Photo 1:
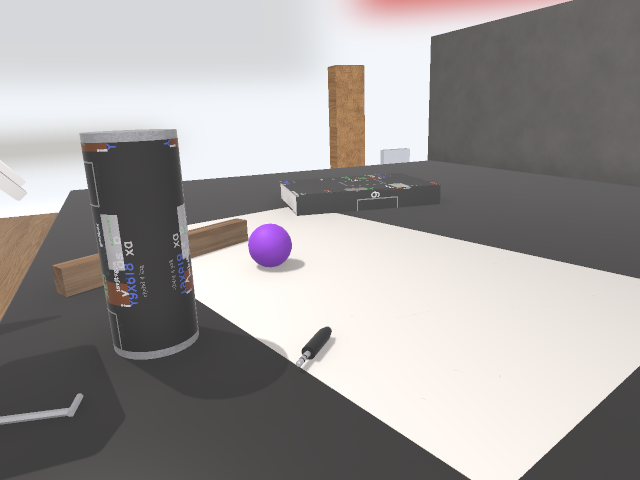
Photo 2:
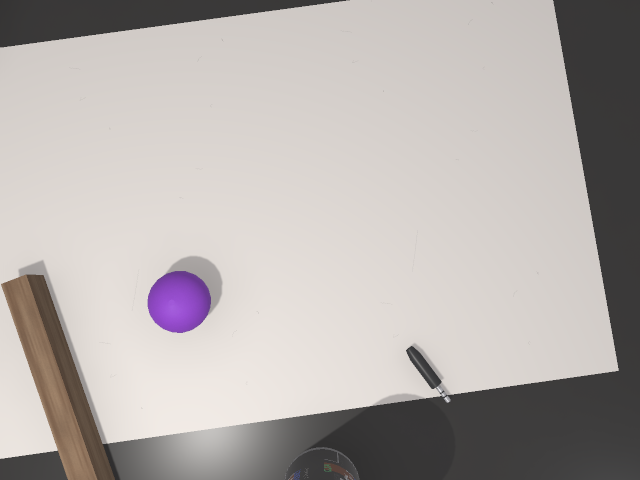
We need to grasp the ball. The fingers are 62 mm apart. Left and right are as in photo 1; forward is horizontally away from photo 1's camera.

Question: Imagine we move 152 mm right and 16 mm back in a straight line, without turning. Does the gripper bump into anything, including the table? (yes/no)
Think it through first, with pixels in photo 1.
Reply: Path of the gripper's tip: [22, 190] to [248, 187]
Height above the table: 97 mm to 97 mm
After 42 mm, a finger hits the can at [90, 190].
Answer: yes
